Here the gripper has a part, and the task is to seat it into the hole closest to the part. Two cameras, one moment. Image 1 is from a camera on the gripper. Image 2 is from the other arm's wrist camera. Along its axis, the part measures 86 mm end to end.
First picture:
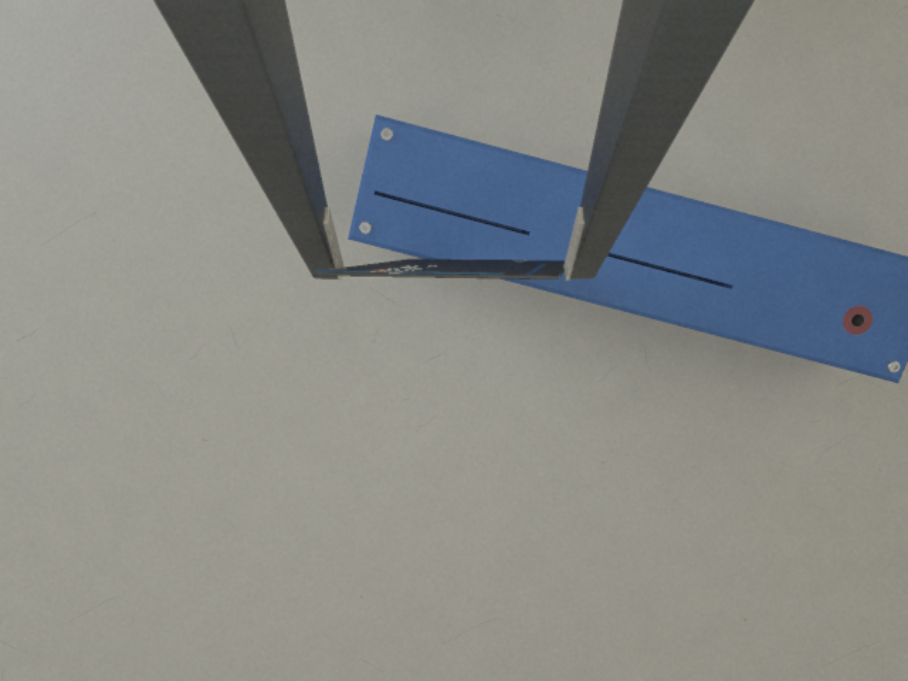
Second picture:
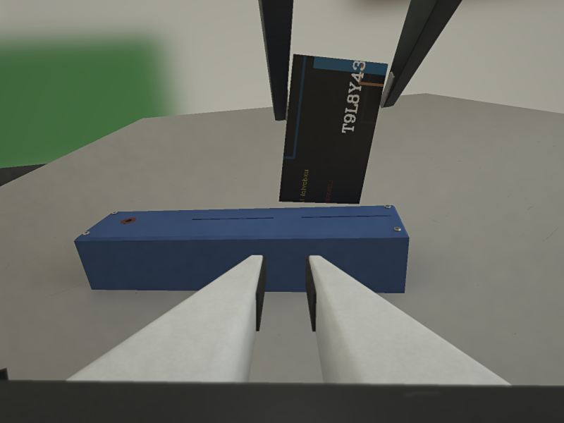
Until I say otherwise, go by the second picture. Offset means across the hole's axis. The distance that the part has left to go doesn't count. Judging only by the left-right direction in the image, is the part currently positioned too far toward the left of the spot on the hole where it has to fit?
Yes
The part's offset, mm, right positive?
-15.9 mm
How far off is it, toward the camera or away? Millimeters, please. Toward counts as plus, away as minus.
-12.1 mm
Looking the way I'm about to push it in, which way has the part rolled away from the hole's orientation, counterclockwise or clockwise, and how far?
Counterclockwise, 15°.
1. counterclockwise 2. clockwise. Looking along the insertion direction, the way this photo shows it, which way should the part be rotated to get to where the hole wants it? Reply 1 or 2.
2
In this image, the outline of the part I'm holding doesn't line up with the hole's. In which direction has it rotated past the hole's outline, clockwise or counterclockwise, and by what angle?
Counterclockwise, 15°.
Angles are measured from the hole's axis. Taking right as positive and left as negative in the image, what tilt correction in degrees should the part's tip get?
10°
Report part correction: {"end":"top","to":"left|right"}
{"end":"top","to":"left"}
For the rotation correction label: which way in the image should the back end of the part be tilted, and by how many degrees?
Left, 10°
